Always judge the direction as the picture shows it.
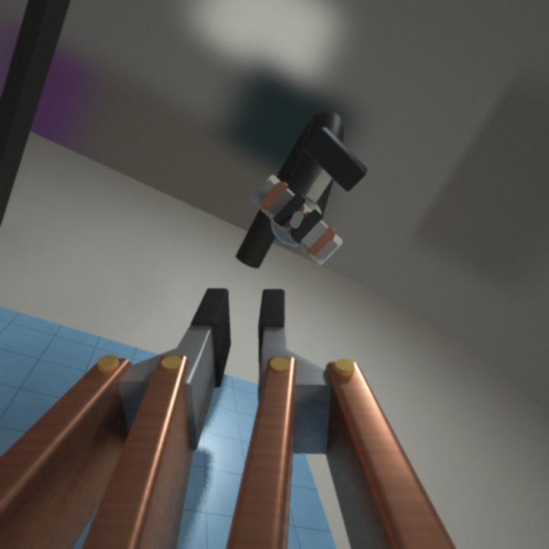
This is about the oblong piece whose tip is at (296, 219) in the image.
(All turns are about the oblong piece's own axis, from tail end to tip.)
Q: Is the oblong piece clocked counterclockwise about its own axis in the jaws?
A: yes
